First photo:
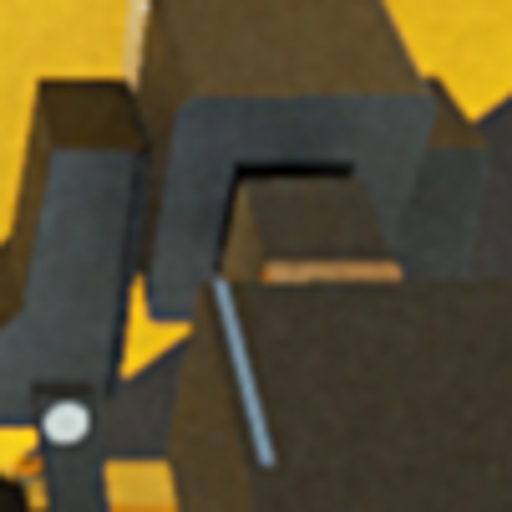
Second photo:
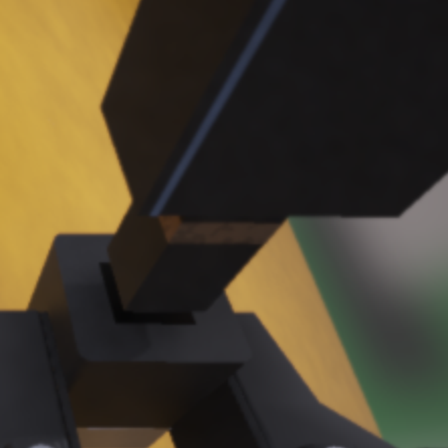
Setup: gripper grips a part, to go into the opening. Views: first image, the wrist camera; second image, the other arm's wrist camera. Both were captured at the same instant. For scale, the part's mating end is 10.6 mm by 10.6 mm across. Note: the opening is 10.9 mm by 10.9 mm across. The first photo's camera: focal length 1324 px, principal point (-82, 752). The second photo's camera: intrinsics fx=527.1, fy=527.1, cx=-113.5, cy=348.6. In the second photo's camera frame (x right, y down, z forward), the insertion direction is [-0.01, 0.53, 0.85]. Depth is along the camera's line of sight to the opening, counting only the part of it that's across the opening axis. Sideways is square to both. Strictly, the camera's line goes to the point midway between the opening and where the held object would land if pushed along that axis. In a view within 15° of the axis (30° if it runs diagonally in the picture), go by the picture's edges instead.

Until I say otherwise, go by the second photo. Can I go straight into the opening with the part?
Yes. It's lined up and straight, so push it straight in.
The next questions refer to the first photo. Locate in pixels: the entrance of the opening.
(281, 218)
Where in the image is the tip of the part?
(286, 232)
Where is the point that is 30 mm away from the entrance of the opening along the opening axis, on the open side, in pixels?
(351, 434)
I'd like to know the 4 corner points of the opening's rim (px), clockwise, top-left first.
(234, 161), (356, 160), (325, 270), (212, 271)
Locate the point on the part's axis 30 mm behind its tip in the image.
(358, 454)
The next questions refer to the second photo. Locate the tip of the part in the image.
(152, 281)
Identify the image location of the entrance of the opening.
(145, 292)
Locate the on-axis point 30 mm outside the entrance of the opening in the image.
(284, 87)
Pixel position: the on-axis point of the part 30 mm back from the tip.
(301, 61)
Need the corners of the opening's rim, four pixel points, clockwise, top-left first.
(98, 262), (173, 262), (196, 324), (115, 324)
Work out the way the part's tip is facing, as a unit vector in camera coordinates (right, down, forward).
[-0.01, 0.53, 0.85]
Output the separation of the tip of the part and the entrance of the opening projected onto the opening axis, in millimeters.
2.4 mm
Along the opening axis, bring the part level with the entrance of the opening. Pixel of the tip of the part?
(145, 292)
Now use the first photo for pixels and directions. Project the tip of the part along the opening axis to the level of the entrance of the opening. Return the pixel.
(281, 218)
